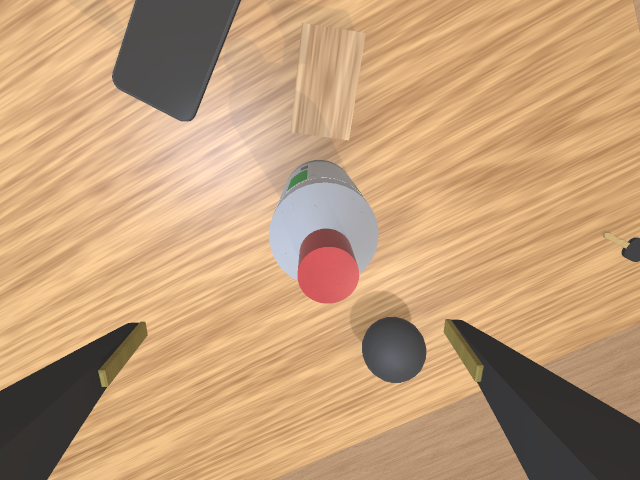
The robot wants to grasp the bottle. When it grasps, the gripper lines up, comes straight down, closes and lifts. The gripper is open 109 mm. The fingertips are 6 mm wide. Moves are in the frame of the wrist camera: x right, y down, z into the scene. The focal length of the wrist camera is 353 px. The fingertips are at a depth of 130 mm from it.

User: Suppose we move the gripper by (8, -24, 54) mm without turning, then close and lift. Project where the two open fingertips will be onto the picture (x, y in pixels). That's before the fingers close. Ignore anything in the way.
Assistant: (213, 256) and (422, 255)

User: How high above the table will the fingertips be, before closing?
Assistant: 163 mm

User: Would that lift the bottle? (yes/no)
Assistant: yes

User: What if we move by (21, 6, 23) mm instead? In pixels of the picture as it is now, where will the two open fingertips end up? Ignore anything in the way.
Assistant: (222, 328) and (474, 326)

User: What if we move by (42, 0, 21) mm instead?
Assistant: (271, 315) and (524, 313)

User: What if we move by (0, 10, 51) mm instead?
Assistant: (196, 321) and (409, 320)

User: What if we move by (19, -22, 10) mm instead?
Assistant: (208, 266) and (483, 264)
